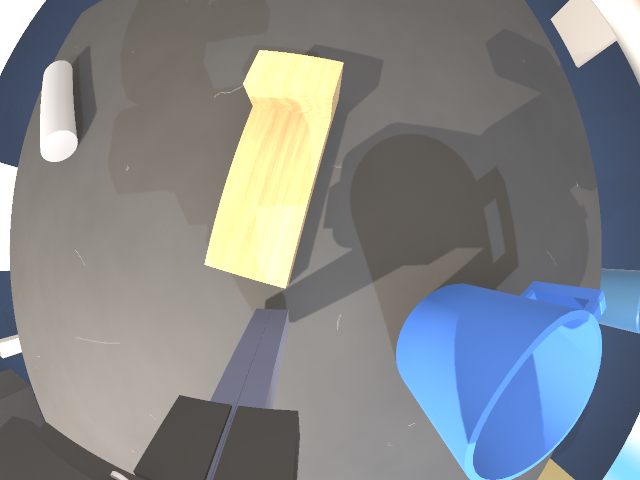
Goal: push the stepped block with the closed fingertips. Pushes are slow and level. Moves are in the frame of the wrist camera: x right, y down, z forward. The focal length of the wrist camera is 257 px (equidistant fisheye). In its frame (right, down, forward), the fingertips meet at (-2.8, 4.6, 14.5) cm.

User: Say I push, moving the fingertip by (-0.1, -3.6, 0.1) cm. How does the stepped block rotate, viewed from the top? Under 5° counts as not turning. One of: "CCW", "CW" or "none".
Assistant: none

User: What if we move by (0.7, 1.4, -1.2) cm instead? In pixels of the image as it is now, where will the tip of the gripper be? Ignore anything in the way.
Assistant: (282, 347)

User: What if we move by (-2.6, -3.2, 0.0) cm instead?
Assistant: (228, 263)

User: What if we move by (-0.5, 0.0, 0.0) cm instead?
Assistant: (264, 317)

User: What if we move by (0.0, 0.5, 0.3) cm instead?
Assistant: (273, 324)

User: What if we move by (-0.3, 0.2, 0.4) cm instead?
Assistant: (269, 319)

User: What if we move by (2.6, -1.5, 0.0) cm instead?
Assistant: (317, 294)

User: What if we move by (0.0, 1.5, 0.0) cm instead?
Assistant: (273, 340)
